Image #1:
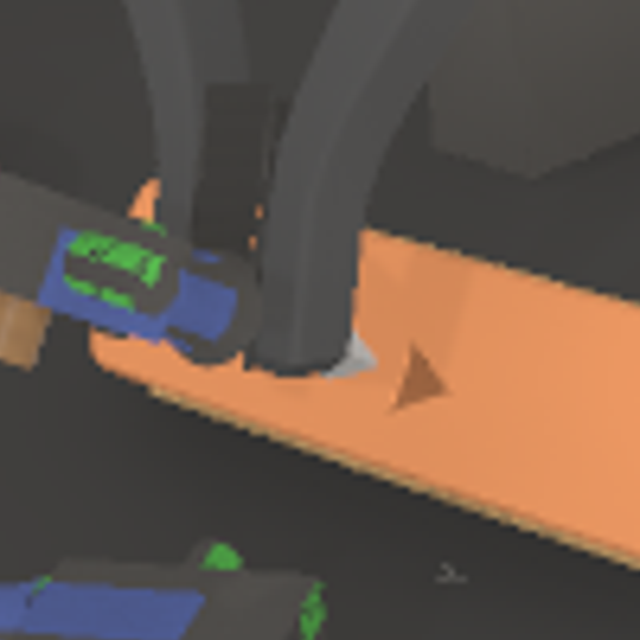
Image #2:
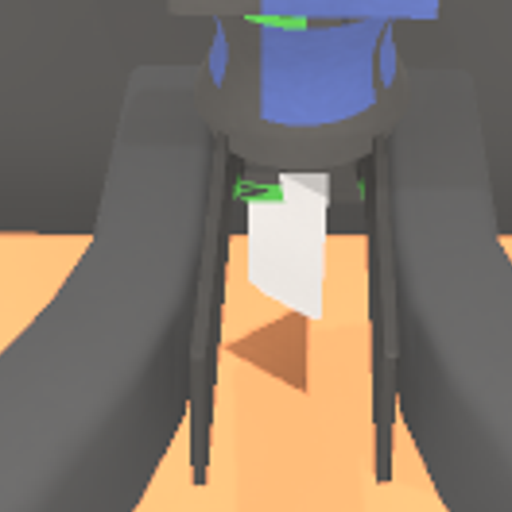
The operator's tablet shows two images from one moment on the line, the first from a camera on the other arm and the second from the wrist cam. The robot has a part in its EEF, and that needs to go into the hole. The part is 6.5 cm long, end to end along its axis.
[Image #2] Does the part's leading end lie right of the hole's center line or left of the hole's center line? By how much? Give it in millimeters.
1.2 mm right
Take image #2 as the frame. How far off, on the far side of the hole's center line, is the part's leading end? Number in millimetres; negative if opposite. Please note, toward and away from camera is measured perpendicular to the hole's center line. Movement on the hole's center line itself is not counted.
-0.3
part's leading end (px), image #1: x=362, y=360
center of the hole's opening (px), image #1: x=416, y=381
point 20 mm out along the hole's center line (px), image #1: x=302, y=341
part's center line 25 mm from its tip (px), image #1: x=210, y=307
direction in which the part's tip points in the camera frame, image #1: [0.58, 0.29, 0.76]
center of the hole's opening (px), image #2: x=279, y=345
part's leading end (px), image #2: x=296, y=293
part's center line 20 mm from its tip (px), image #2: x=301, y=133
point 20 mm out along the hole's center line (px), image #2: x=281, y=202
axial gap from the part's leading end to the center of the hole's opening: 8.5 mm
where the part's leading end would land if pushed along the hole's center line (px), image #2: x=295, y=348
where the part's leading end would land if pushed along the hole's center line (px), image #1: x=409, y=376
